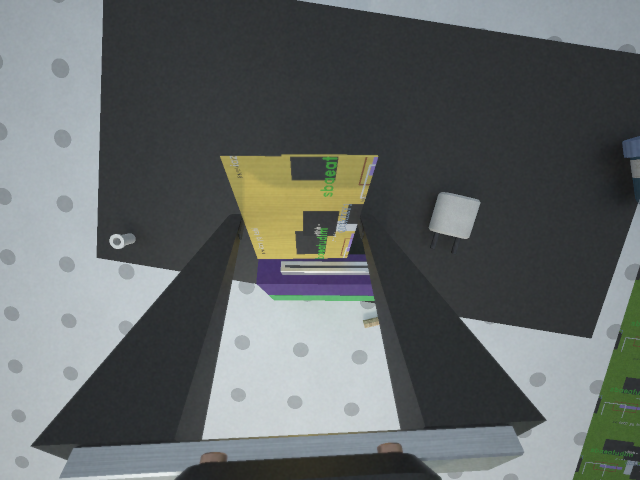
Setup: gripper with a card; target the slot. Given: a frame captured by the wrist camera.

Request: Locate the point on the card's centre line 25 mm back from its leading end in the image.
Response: (302, 238)
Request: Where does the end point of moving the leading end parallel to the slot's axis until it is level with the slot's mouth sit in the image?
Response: (303, 260)
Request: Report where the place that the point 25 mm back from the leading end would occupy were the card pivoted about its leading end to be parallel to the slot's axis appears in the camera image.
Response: (298, 243)
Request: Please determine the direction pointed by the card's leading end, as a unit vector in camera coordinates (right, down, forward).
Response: [-0.04, 0.47, 0.88]
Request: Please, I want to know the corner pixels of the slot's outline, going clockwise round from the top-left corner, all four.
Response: (286, 265), (372, 265), (372, 268), (286, 267)
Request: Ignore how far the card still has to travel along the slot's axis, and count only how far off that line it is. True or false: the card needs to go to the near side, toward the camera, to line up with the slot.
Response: True
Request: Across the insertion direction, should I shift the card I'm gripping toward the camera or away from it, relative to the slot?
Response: I should shift it toward the camera.
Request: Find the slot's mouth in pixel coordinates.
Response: (328, 266)
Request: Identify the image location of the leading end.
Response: (302, 258)
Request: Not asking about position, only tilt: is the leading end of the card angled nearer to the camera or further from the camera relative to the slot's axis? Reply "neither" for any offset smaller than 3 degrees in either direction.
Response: Nearer
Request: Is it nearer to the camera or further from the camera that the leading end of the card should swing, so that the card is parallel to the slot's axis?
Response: Further
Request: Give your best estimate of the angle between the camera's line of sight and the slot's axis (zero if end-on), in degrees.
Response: 16
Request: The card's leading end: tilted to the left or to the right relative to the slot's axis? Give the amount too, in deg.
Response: 5 degrees left
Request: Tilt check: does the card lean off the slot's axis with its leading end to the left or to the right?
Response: Left
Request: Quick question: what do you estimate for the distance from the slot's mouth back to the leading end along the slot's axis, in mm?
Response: 5.1
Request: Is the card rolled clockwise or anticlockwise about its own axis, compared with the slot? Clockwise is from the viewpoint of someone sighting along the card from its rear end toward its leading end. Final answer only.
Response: Anticlockwise
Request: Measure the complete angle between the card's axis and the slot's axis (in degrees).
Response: 8
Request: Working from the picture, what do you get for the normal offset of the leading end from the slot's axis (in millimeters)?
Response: 16.4
